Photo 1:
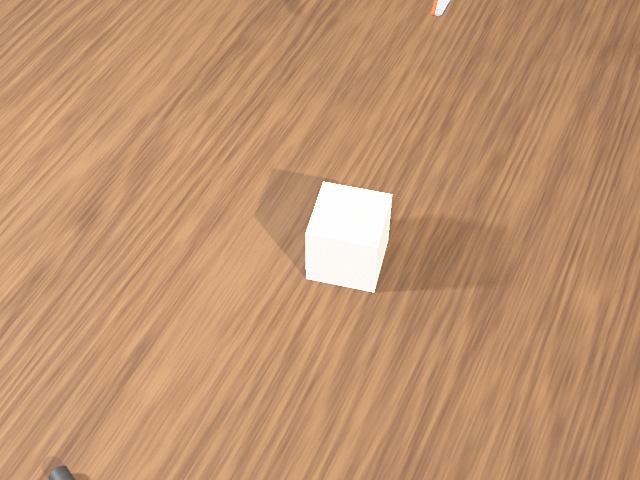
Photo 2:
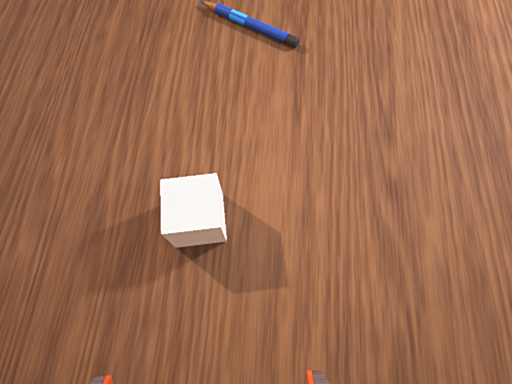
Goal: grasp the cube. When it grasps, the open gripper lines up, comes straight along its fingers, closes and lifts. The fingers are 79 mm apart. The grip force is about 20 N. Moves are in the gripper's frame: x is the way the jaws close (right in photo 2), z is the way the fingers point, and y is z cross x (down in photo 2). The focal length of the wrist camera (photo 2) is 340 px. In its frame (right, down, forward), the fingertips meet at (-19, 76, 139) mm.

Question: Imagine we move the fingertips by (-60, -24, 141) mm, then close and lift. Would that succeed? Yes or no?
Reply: No

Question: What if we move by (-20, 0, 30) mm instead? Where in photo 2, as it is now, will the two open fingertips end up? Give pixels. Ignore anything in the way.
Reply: (97, 330) and (257, 326)
